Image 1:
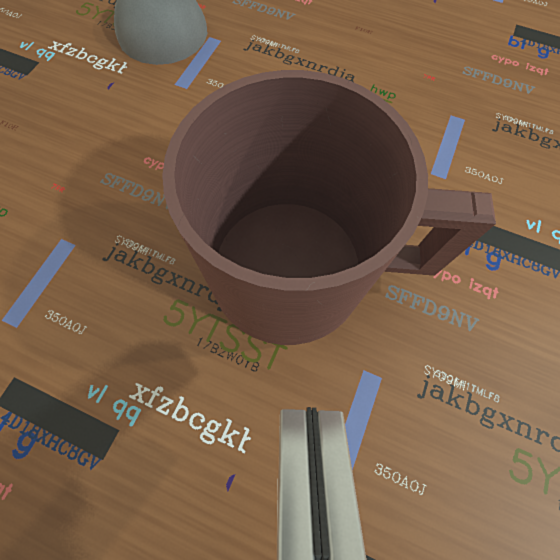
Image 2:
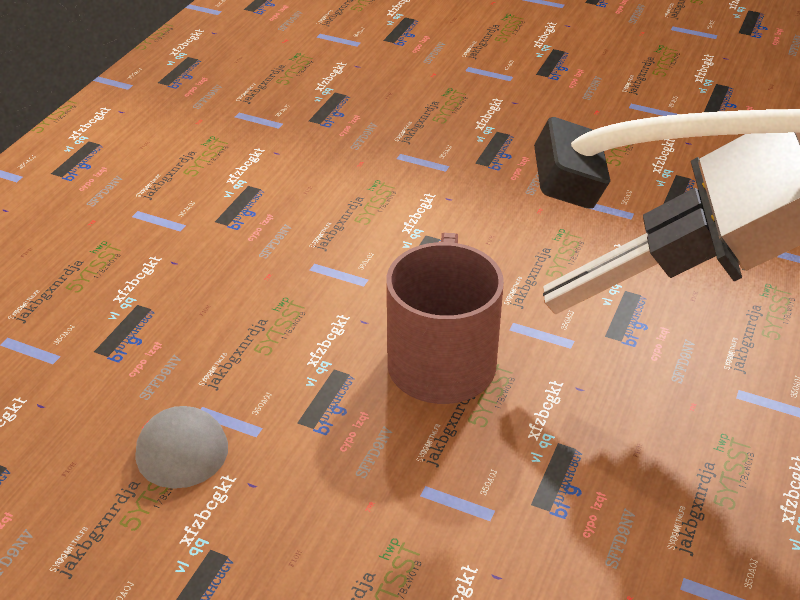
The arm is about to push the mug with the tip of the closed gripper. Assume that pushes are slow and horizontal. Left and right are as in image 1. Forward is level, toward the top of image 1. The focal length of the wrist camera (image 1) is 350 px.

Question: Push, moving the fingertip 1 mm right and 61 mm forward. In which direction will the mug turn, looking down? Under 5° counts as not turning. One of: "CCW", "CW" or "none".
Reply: none
